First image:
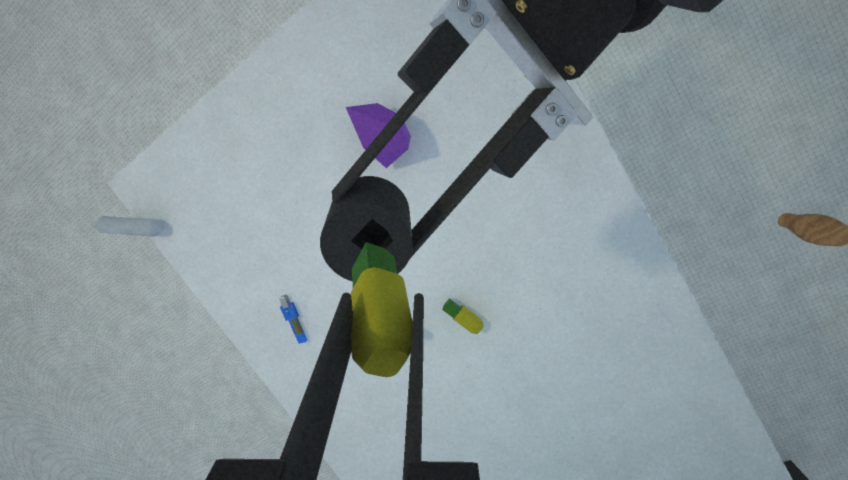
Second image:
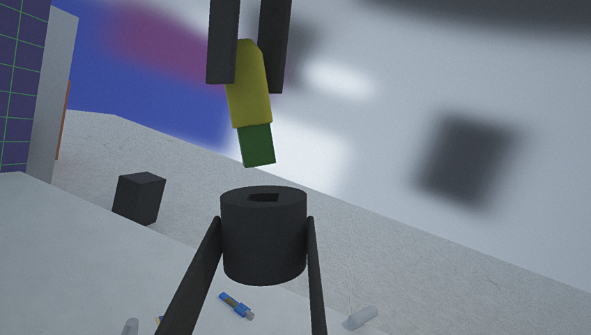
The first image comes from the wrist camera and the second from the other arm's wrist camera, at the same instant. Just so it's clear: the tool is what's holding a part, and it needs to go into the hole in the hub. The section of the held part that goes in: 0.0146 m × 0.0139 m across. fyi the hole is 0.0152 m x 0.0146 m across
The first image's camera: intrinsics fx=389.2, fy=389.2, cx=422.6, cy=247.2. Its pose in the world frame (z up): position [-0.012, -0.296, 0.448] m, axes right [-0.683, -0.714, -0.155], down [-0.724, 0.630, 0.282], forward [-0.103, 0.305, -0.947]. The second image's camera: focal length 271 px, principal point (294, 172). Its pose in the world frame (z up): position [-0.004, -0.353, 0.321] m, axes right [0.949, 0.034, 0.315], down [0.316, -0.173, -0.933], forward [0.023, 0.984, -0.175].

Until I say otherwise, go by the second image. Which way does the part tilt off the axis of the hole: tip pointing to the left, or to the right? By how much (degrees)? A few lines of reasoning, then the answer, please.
Tip at (259, 164)
50 mm back along its center line: (239, 52)
If it were straight, that would be at (256, 50)
The difference has a component of 16.8 px to the left
At about 2.32 px/mm, that's 16.8 / 2.32 = 7.2 mm
Its tail end leans asin(7.2 / 50) = 8° that way, so its tip points to the right
Answer: right, 8°

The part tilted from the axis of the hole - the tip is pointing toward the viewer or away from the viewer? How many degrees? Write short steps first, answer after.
If it were straight, the part would be seen about 82° from end-on
It's seen about 83° from end-on
Its tail end leans 83 - 82 = 1° away from the viewer, so its tip points toward the viewer
Answer: toward, 1°

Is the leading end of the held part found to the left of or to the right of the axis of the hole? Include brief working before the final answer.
Tip at (259, 164), hole at (263, 197)
Gap along the axis ≈ 15.6 mm
Pushed straight in, it lands at (259, 196)
Its miss has a component of 3.2 px to the left
Scale that way ≈ 2.11 px/mm
Offset = 3.2 / 2.11 = 1.5 mm
Answer: left

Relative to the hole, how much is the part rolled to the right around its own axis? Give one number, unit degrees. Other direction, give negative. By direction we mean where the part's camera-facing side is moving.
16
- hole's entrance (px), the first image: (373, 239)
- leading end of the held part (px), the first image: (374, 260)
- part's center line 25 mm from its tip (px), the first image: (378, 300)
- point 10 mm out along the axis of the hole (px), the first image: (372, 250)
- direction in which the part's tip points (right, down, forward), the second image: [0.15, 0.98, 0.16]
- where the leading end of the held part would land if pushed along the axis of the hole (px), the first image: (375, 242)

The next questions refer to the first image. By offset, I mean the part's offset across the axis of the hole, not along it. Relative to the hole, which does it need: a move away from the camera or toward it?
toward

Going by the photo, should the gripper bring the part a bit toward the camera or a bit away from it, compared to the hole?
A bit toward the camera, 1.4 mm.
